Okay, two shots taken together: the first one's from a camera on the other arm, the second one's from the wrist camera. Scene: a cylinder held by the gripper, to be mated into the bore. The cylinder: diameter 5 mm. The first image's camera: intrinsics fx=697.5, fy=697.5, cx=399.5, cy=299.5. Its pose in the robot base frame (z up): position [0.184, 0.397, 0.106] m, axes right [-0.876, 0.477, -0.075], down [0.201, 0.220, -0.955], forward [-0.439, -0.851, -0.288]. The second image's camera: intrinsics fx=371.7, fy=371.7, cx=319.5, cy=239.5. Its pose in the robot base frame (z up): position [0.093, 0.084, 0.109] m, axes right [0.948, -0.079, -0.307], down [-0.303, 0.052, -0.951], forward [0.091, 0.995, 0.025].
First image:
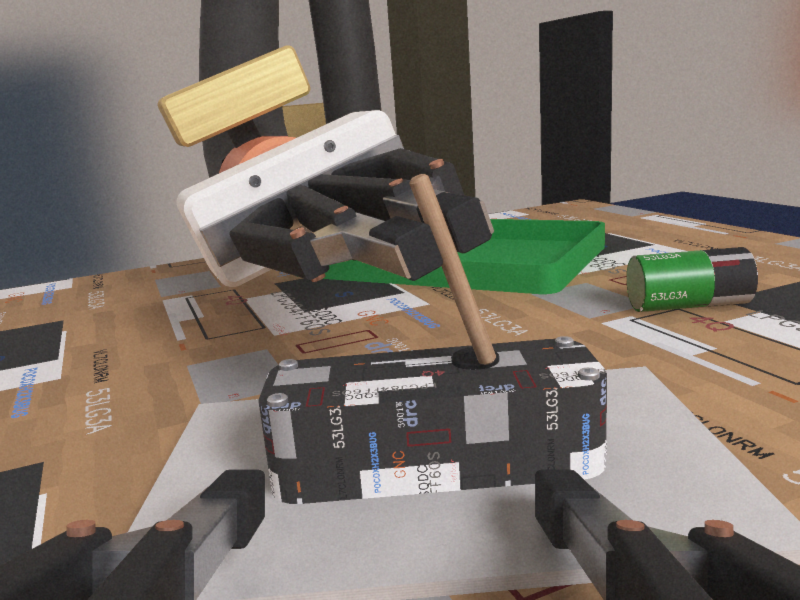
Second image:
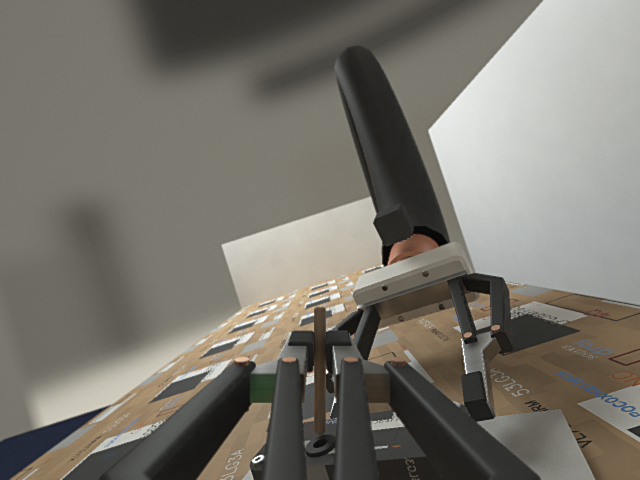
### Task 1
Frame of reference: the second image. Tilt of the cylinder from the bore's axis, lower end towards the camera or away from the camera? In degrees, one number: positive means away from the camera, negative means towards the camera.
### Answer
4
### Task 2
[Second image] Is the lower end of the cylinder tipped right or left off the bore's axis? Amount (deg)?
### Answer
Left, 17°
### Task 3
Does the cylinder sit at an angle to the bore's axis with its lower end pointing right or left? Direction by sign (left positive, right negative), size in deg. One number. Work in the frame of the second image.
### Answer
17
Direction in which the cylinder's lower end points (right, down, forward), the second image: [0.00, 1.00, 0.00]
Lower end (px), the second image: [319, 432]
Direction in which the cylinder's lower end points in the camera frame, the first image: [0.36, 0.86, 0.36]
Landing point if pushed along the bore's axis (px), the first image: [488, 363]
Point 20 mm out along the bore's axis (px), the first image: [471, 287]
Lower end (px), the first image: [488, 361]
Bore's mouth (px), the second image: [320, 443]
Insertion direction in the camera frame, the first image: [0.07, 0.95, 0.29]
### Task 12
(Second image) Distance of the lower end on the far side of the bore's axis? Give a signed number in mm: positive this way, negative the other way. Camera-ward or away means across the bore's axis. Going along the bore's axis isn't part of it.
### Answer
7.4
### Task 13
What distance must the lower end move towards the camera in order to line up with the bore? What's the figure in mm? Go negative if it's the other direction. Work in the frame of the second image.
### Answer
7.4
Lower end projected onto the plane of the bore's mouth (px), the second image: [320, 434]
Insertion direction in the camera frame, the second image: [0.31, 0.95, -0.03]
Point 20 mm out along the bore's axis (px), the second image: [305, 397]
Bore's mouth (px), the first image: [475, 355]
